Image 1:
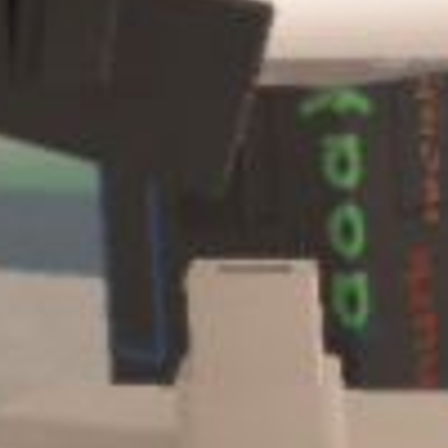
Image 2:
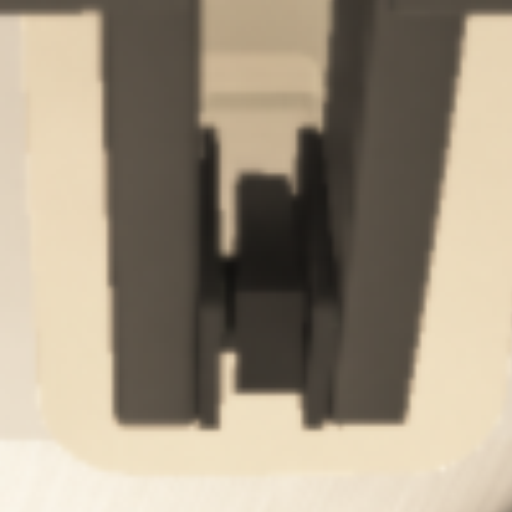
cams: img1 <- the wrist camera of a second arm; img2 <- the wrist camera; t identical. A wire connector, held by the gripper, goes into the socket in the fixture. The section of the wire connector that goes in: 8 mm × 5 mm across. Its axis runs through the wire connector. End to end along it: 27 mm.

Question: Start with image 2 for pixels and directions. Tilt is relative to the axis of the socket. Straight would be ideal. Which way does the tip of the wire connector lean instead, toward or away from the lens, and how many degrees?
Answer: Away from the lens, 3°

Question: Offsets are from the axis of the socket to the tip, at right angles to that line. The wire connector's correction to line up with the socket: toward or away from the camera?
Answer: Away
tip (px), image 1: (217, 228)
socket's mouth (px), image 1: (252, 268)
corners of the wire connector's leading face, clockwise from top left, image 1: (184, 225), (252, 222), (250, 231), (181, 234)
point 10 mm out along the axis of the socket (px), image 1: (246, 184)
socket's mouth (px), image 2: (260, 222)
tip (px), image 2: (262, 210)
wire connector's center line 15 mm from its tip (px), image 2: (265, 277)
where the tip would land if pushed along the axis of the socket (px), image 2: (259, 188)
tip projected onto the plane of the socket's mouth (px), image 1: (219, 269)

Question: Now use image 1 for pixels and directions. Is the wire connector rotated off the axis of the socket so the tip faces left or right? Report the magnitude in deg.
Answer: 3° right
